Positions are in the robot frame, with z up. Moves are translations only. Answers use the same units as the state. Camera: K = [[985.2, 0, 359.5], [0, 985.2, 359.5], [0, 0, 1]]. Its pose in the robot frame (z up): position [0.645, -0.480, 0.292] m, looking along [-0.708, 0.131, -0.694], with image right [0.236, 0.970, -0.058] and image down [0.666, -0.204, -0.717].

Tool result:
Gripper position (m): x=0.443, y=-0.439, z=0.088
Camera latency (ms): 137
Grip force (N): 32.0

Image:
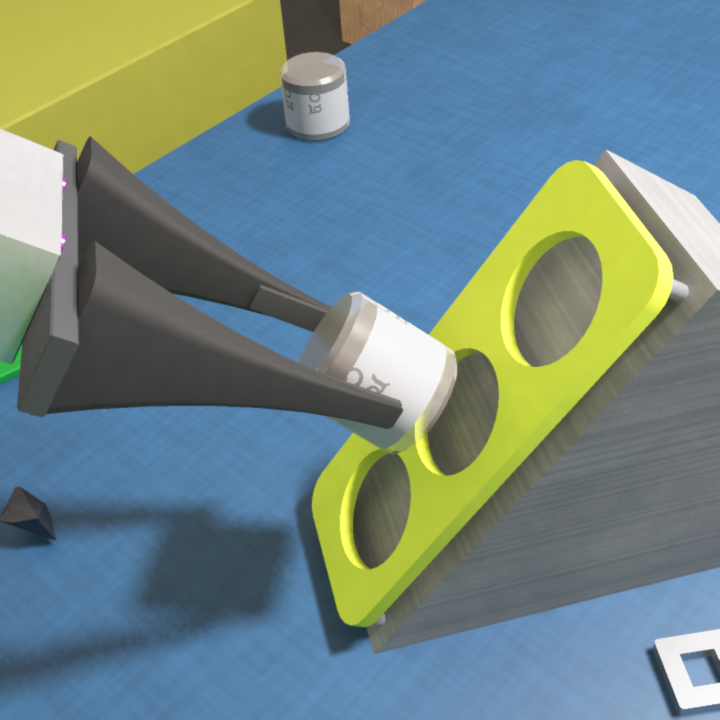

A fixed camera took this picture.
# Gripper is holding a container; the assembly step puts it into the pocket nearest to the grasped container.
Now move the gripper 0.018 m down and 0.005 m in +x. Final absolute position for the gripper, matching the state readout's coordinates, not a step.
x=0.448, y=-0.439, z=0.070
